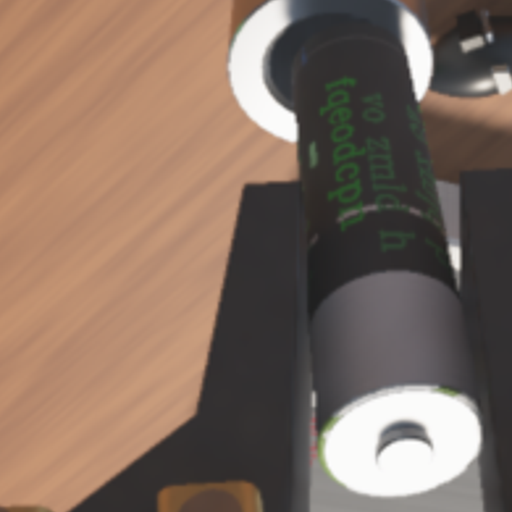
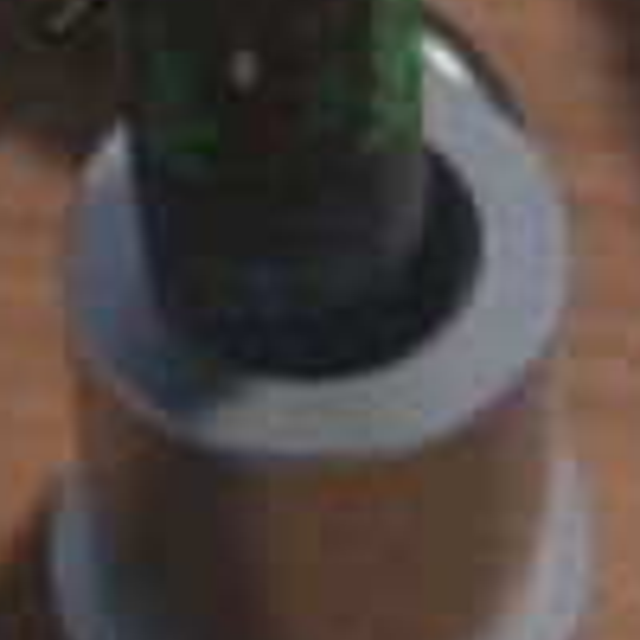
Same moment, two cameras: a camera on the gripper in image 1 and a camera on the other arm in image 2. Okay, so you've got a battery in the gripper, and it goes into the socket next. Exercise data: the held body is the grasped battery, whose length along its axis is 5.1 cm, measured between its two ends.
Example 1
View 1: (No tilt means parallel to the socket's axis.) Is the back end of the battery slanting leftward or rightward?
It slants rightward.
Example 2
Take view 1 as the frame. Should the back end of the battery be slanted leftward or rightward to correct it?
It should be slanted leftward.
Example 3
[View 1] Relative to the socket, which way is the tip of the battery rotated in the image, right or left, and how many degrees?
Left, 3 degrees
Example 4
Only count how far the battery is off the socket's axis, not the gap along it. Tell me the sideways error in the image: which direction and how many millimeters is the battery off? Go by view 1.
Right, 2.4 mm
